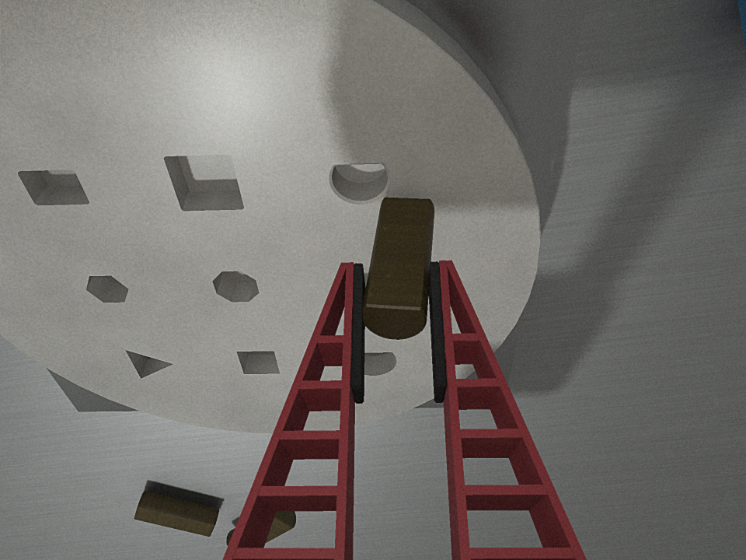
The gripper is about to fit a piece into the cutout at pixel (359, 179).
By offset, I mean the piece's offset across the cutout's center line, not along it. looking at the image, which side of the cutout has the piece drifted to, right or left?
right
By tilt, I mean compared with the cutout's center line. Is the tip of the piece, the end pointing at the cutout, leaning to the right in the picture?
Yes
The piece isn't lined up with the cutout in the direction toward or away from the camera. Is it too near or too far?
Too far
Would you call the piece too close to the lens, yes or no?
No
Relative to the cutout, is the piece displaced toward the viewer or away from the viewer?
Away from the viewer
